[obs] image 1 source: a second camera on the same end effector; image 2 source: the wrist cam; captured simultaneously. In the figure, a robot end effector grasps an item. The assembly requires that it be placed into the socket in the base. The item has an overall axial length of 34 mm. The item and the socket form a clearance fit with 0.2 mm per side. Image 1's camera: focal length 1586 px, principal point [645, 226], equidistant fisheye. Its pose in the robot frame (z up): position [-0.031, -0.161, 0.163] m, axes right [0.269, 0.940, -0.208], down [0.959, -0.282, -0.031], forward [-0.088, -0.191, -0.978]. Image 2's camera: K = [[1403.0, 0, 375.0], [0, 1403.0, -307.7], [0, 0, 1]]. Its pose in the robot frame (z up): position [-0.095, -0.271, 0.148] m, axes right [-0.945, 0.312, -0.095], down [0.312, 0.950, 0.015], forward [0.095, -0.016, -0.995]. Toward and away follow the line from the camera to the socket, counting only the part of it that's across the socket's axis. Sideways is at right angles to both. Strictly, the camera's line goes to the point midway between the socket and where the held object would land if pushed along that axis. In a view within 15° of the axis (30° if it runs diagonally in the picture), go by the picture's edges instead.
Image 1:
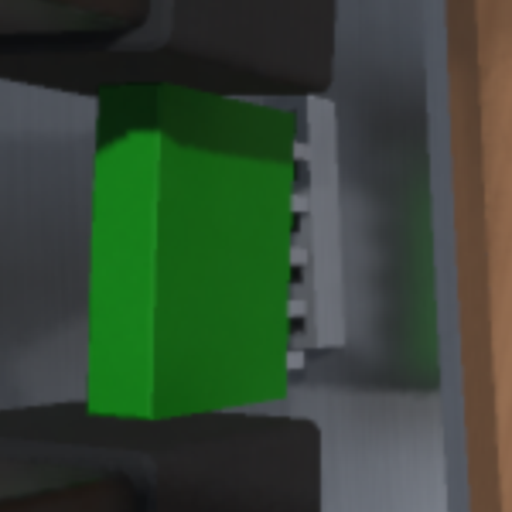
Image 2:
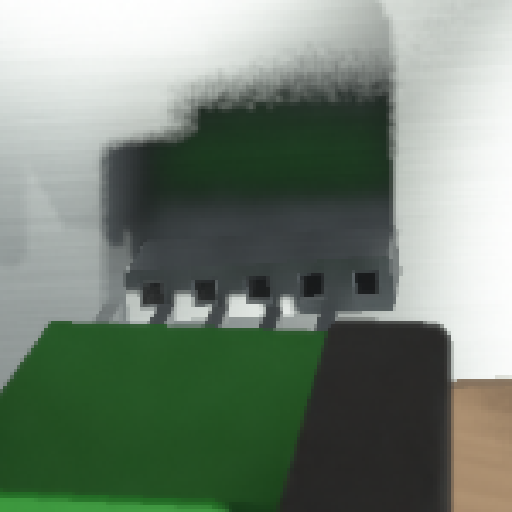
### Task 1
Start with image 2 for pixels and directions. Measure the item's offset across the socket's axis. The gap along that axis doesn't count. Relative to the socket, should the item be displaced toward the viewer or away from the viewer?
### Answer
Toward the viewer
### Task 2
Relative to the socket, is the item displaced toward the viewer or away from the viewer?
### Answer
Away from the viewer
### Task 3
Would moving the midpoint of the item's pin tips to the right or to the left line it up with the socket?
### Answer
Right
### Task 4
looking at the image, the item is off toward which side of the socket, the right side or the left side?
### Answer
the left side
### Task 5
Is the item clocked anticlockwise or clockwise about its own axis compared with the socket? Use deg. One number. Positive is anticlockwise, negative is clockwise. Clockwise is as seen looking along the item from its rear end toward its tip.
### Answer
-5
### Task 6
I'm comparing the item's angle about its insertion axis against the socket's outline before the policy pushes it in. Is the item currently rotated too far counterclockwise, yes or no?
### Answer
No.
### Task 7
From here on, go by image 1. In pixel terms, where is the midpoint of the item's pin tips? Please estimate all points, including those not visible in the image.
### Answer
[300, 256]
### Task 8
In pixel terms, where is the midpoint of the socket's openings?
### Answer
[289, 222]
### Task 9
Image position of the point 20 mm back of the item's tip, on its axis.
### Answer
[205, 252]
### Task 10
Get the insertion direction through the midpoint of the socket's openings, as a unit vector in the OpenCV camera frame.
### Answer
[0.21, 0.03, 0.98]
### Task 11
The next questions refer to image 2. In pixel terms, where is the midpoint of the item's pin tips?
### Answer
[220, 314]
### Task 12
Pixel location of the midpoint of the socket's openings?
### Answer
[258, 290]
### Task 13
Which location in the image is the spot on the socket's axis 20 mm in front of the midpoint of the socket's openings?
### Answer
[213, 400]
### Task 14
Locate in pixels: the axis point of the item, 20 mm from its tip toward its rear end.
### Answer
[168, 429]
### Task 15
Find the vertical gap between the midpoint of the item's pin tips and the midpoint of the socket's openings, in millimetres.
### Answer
1.1 mm
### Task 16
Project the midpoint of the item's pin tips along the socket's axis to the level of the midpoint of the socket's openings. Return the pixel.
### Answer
[223, 308]
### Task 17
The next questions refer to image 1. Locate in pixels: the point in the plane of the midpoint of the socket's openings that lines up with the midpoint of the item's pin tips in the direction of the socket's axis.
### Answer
[304, 256]
